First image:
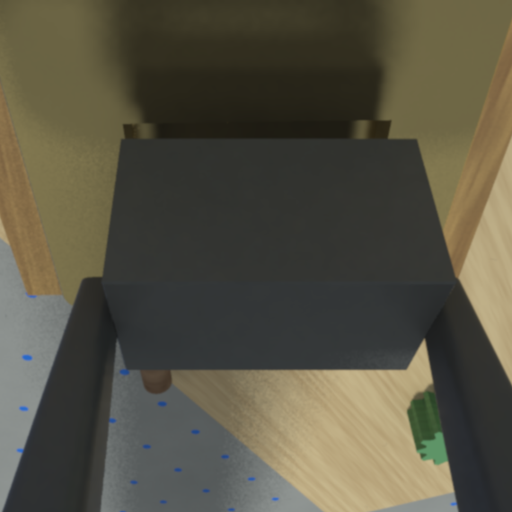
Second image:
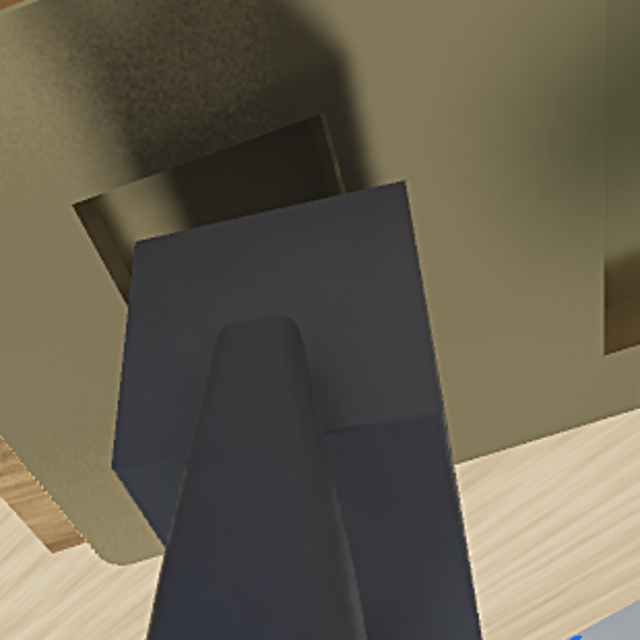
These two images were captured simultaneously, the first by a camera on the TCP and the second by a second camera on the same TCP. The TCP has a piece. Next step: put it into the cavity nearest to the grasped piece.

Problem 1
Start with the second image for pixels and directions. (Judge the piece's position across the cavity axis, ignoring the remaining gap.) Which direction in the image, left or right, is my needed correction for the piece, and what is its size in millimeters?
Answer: Left, 6 mm
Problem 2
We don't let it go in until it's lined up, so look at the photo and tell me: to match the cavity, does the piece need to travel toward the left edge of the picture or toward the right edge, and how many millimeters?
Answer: Toward the left edge, 6 mm
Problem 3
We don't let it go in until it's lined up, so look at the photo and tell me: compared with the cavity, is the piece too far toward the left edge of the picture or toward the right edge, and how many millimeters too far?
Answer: Toward the right edge, 6 mm
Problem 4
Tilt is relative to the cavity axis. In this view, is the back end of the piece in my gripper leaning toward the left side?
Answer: Yes
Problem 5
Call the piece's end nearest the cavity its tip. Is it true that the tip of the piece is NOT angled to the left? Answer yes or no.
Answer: yes
